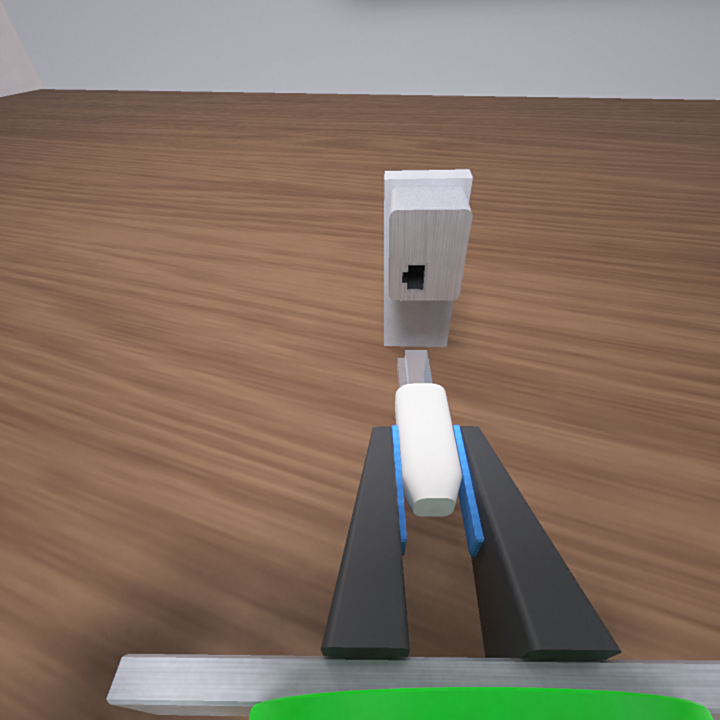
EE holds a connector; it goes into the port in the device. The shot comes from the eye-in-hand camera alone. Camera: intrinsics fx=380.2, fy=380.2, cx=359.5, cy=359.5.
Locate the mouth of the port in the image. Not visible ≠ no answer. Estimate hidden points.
x=415, y=277
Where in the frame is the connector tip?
x=414, y=362
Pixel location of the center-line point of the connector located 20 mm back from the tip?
x=421, y=412
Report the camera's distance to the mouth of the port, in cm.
16.6 cm
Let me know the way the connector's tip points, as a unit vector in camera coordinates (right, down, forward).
[0.01, -0.69, 0.72]
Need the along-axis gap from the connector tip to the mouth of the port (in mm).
54.2
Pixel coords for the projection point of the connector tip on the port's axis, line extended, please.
x=420, y=367
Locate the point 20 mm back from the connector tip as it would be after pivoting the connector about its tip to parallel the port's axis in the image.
x=416, y=412
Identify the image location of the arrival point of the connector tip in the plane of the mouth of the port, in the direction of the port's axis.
x=410, y=273
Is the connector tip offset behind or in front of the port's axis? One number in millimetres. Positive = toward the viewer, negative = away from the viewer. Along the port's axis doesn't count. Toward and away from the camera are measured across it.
2.3
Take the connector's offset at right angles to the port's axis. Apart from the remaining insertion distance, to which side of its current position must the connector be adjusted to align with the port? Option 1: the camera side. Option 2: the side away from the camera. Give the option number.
2
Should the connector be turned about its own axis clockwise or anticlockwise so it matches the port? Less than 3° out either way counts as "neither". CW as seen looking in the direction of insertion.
neither
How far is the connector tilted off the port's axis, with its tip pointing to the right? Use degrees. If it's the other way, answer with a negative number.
-4
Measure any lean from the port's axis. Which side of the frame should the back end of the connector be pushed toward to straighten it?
Left
